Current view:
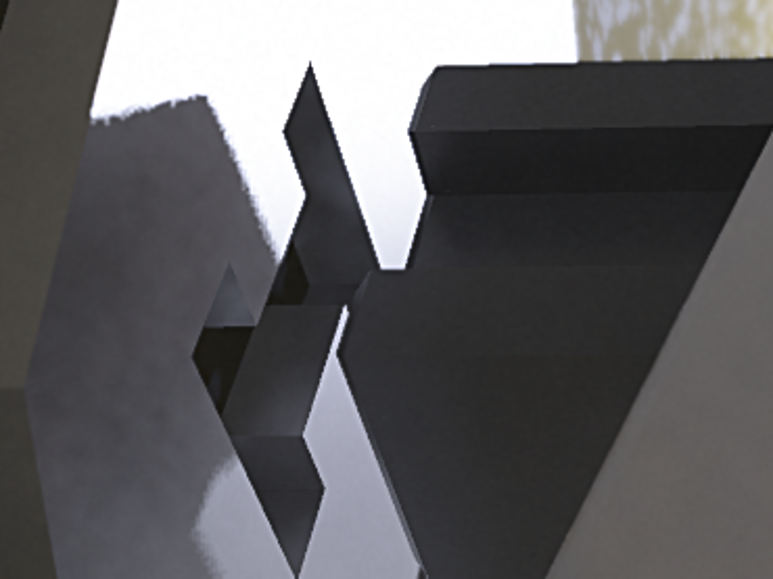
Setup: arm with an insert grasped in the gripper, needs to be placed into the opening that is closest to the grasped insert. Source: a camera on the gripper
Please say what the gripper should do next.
It's lined up and straight, so push it straight in.

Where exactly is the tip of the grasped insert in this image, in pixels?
(417, 316)

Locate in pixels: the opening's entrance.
(303, 314)

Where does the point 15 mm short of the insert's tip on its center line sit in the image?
(601, 313)

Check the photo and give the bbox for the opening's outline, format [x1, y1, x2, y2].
[203, 73, 379, 571]

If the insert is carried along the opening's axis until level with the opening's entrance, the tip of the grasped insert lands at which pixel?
(303, 317)

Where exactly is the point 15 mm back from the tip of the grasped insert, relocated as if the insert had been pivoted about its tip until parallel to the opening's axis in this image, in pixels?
(601, 313)
